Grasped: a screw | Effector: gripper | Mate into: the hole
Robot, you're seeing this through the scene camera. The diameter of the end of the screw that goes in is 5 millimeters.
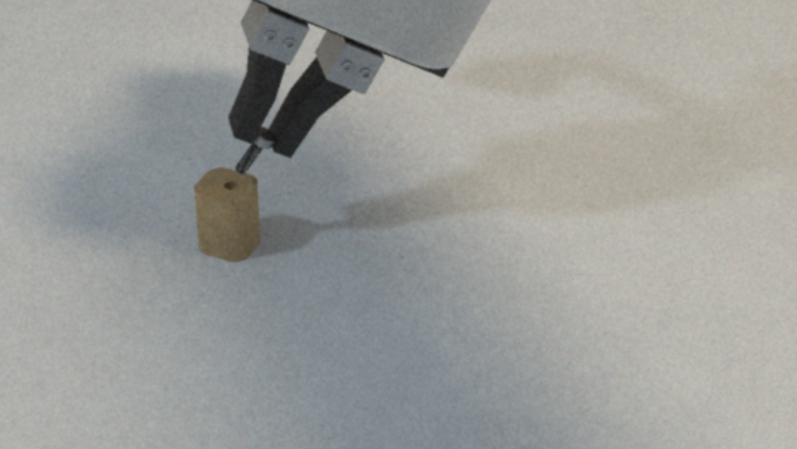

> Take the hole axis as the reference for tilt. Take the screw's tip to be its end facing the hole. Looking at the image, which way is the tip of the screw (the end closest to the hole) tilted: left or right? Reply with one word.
left

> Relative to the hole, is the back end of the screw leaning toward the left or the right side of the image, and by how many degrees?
Toward the right side, 32.8 degrees
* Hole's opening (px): x=230, y=185
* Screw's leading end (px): x=239, y=170
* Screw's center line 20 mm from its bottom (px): x=265, y=134
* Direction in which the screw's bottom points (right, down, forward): [-0.55, 0.72, 0.41]
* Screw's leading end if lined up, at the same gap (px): x=229, y=172
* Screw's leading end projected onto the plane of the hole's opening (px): x=240, y=183
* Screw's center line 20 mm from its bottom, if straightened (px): x=237, y=128
